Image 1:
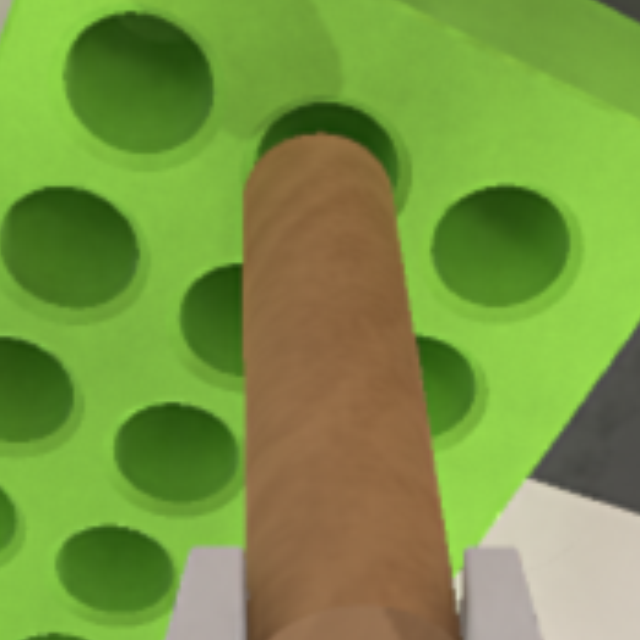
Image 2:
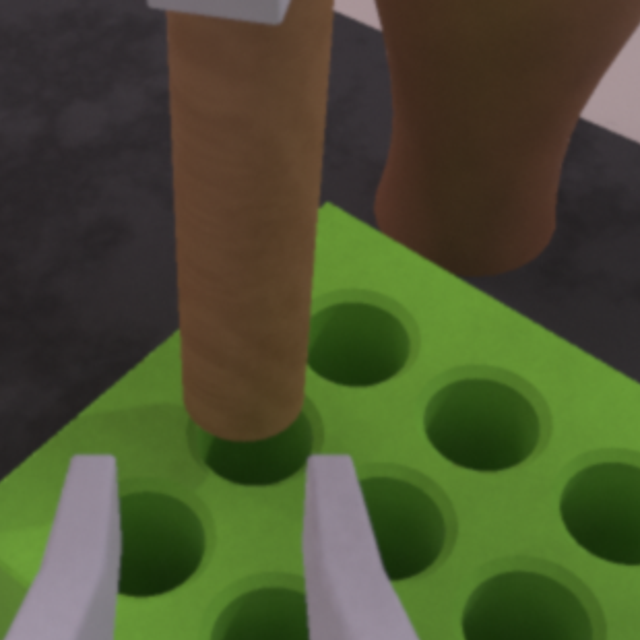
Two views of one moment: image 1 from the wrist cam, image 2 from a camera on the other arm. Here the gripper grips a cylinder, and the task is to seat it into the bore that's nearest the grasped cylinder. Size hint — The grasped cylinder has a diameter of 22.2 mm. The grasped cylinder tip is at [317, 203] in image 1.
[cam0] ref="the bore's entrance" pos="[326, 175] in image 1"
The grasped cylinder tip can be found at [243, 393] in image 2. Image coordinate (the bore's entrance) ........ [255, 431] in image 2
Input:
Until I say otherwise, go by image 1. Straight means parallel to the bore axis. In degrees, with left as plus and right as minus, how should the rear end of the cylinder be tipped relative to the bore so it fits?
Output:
+3°

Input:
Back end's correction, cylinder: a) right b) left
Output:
b
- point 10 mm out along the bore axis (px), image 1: [325, 207]

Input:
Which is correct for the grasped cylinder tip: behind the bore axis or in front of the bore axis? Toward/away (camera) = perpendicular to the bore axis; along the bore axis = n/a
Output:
in front

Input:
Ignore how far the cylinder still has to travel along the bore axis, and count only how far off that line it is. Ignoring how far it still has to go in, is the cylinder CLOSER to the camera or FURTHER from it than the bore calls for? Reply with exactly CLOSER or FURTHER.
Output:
CLOSER
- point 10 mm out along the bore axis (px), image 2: [255, 400]
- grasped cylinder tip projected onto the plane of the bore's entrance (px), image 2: [243, 434]

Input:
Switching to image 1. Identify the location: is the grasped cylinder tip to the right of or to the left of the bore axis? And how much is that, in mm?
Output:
left, 1 mm

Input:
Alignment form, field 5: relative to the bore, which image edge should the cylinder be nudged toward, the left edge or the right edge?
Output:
Right edge
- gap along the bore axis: 13 mm
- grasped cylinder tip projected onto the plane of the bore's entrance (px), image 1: [319, 164]
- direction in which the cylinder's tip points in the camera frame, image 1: [-0.07, -0.66, 0.75]
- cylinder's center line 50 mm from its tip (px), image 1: [334, 400]
